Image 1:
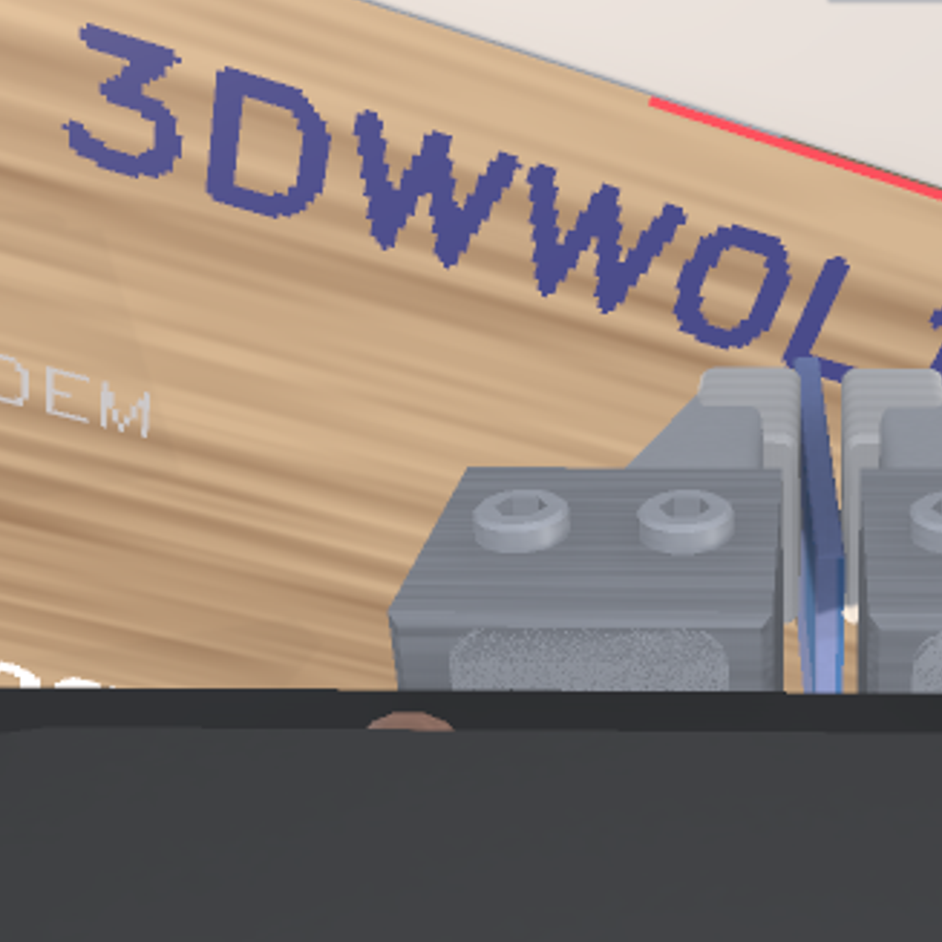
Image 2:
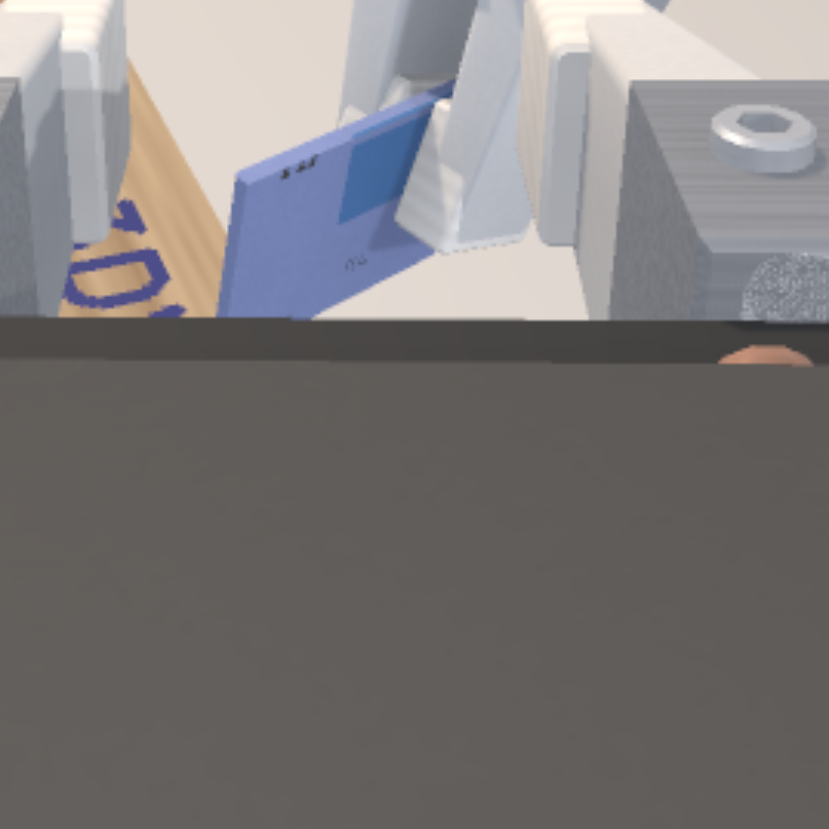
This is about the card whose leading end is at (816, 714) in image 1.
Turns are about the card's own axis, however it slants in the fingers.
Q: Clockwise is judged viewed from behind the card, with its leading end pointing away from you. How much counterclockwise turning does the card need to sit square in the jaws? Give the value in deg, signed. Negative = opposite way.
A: -5

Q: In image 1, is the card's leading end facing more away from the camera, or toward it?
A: away
